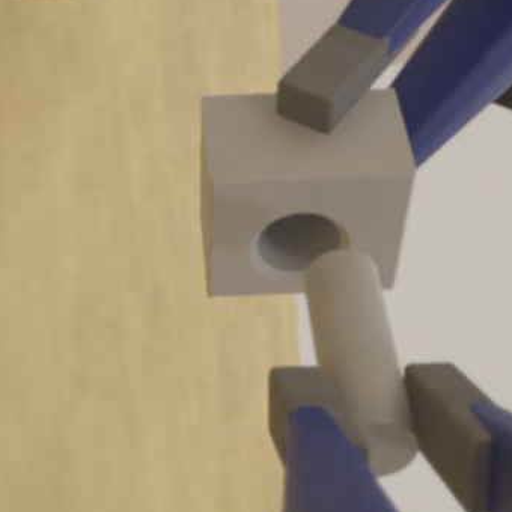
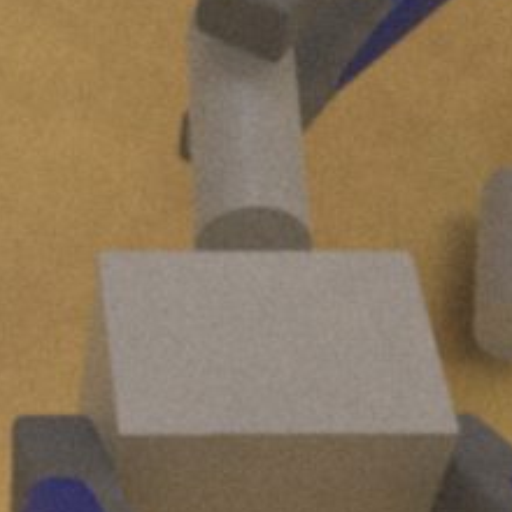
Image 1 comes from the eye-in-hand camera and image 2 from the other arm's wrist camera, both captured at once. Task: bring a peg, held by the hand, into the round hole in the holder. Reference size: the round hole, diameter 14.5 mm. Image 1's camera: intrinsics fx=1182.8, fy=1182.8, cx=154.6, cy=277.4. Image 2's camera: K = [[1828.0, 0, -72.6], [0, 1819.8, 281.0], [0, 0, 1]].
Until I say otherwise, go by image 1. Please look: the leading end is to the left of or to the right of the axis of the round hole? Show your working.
Leading end at (340, 277), round hole at (299, 248)
Gap along the axis ≈ 12.3 mm
Pushed straight in, it lands at (329, 223)
Its miss has a component of 33.7 px to the right
Scale that way ≈ 5.97 px/mm
Offset = 33.7 / 5.97 = 5.6 mm
=> right
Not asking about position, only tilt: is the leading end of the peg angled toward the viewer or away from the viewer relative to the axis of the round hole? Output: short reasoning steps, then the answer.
If it were straight, the peg would be seen about 49° from end-on
It's seen about 43° from end-on
Its back end leans 49 - 43 = 6° toward the viewer, so its leading end points away from the viewer
=> away
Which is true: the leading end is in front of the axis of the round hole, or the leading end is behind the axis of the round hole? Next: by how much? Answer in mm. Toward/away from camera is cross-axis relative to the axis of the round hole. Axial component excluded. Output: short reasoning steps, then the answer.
Image 1: leading end at (340, 277), round hole at (299, 248)
Image 2: leading end at (253, 247), round hole at (204, 369)
Let g be the gap along the axis, d the offset away from image 1's camera, and s the offset to the right in image 1
s ≈ 5.6 mm
In image 1 it looks 5.7 mm out along the axis: 0.73 g + 0.68 d - 0.01 s = 5.7
In image 2 it looks 6.8 mm across the axis (right is positive): -0.91 d + 0.42 s = 6.8
Solving: g = 12.4 mm, d = -4.9 mm
=> 4.9 mm in front
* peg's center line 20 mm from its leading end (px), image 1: (358, 368)
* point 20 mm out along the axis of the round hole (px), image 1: (314, 339)
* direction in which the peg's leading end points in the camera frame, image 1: [-0.02, -0.67, 0.74]
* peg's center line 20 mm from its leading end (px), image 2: (244, 117)
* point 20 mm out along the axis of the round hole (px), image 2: (181, 225)
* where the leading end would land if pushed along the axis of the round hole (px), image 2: (270, 339)
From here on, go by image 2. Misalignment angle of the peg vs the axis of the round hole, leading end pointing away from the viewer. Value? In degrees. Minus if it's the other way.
-2
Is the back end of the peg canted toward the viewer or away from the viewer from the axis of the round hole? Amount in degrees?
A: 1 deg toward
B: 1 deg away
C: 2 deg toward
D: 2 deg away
D
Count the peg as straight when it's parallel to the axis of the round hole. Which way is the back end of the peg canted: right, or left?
It's canted right.
